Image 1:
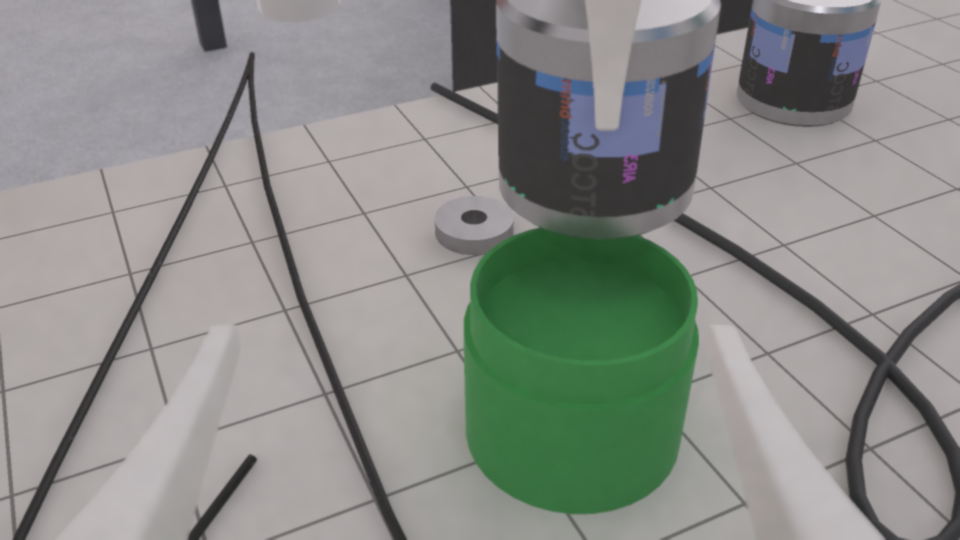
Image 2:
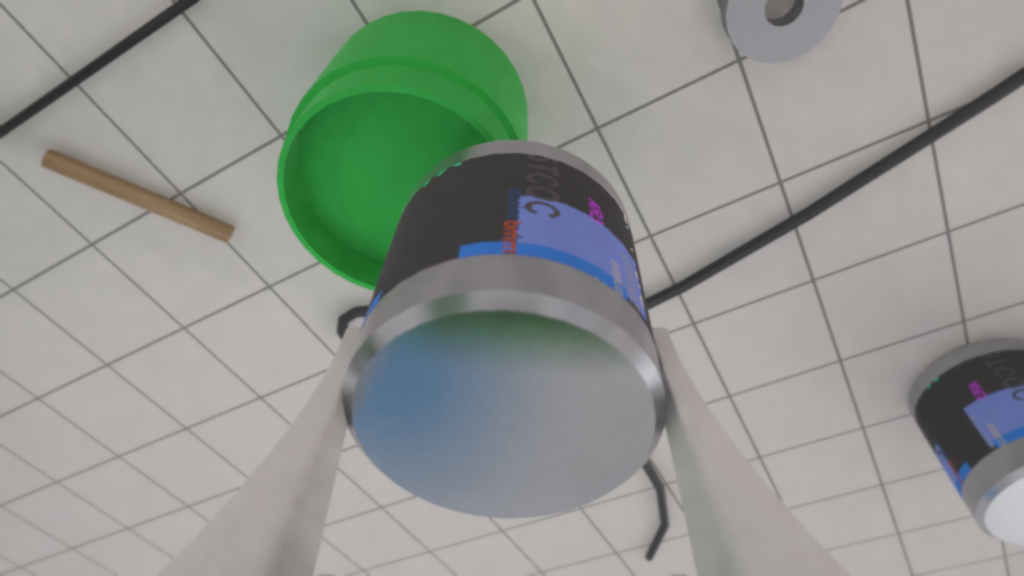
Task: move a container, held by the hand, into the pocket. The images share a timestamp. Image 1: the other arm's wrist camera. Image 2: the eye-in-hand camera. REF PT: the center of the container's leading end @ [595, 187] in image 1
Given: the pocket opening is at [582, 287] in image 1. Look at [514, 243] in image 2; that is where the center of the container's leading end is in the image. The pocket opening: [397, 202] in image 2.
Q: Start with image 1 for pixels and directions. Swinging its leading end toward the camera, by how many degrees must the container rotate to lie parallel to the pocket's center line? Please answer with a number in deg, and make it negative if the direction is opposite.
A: 0.5
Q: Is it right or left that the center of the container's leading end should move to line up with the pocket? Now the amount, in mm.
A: Left, 1.1 mm
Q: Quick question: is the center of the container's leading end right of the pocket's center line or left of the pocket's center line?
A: Right
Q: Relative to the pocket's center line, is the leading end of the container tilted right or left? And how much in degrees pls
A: Right, 0.9 degrees
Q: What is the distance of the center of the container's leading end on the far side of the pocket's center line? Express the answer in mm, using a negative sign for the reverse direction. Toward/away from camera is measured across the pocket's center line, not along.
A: 29.2
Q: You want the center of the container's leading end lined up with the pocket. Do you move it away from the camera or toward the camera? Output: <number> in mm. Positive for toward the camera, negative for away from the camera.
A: 29.2
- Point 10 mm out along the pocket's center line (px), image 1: [585, 256]
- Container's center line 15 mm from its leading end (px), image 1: [598, 140]
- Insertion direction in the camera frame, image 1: [0.01, 0.80, 0.61]
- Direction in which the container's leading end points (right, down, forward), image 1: [0.02, 0.79, 0.61]
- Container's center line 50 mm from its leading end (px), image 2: [504, 402]
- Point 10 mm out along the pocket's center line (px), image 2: [390, 223]
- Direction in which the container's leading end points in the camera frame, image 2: [0.04, -0.59, 0.80]
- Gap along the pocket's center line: 12.3 mm
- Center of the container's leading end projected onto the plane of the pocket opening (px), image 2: [516, 216]
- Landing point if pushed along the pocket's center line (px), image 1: [591, 224]
